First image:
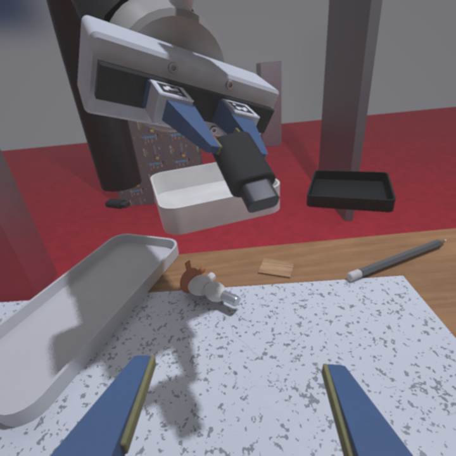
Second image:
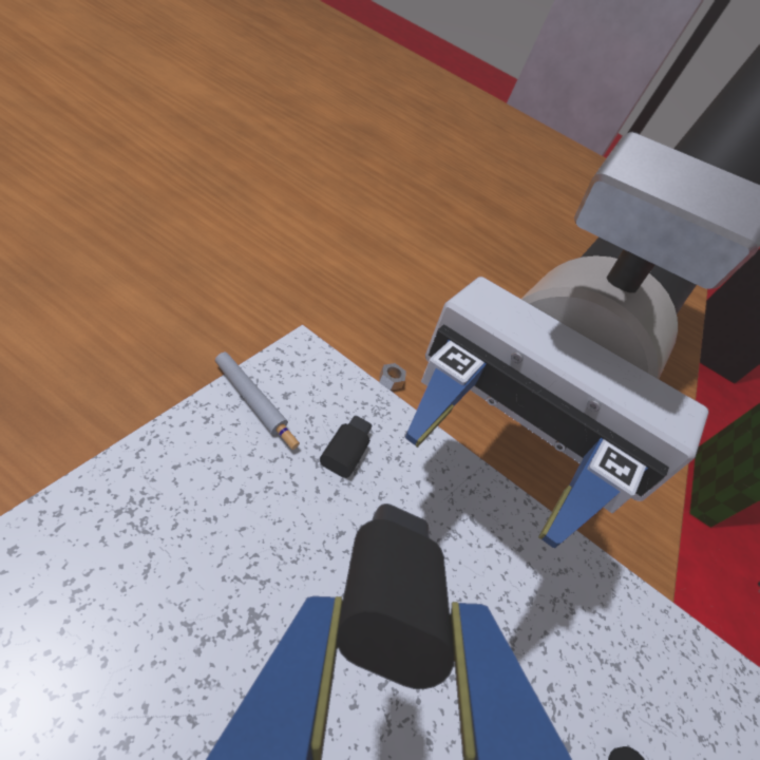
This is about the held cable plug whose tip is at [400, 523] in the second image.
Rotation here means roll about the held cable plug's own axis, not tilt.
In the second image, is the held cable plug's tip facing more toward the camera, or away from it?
Away
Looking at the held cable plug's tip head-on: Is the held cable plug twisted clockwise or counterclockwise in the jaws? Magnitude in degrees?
Counterclockwise, 25 degrees
